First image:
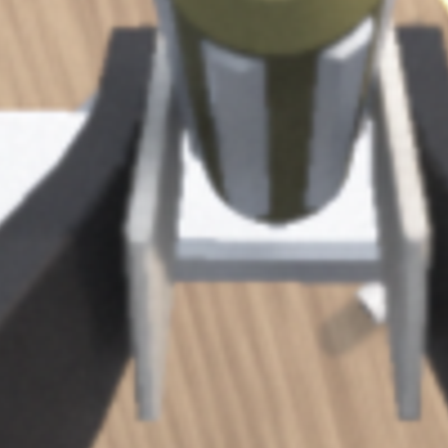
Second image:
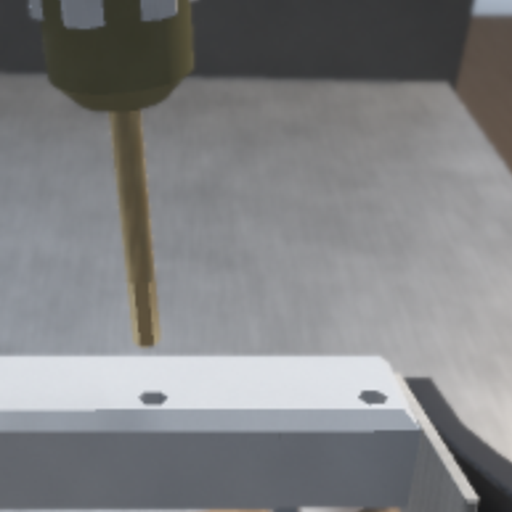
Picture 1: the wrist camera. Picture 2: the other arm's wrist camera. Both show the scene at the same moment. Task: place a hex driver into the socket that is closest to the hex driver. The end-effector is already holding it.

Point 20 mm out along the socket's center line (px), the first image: [290, 172]
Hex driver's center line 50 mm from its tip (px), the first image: [276, 118]
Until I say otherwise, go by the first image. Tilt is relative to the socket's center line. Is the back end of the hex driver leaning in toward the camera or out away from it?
toward
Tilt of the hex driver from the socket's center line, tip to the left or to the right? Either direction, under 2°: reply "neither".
Right
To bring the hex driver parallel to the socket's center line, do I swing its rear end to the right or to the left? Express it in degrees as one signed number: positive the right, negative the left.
3.2
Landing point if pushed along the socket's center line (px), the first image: [270, 235]
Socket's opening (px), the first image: [277, 216]
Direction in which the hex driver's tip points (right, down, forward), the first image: [0.01, 0.29, 0.96]
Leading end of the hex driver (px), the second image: [147, 342]
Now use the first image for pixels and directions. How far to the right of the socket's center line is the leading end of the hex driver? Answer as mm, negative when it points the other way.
0
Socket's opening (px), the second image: [153, 398]
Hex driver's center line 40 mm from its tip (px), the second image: [117, 38]
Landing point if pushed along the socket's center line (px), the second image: [147, 407]
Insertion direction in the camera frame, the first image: [-0.08, 0.37, 0.92]
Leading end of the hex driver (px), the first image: [277, 214]
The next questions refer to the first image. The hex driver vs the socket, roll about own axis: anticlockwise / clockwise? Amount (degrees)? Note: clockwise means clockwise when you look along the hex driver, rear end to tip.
Can't tell exactly from this view: probably between 6.0° clockwise and 33.0° anticlockwise. I'd look again from closer, or from another side.
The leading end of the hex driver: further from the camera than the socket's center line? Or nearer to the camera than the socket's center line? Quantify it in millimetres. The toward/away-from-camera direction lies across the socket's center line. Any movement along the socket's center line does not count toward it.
Nearer, 3 mm
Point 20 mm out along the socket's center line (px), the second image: [153, 269]
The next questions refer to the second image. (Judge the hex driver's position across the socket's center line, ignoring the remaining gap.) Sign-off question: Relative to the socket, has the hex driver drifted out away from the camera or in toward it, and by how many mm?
In toward the camera, 3 mm
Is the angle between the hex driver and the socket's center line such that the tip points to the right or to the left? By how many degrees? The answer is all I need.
Right, 4.8°
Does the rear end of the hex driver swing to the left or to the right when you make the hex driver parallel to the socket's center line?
Right
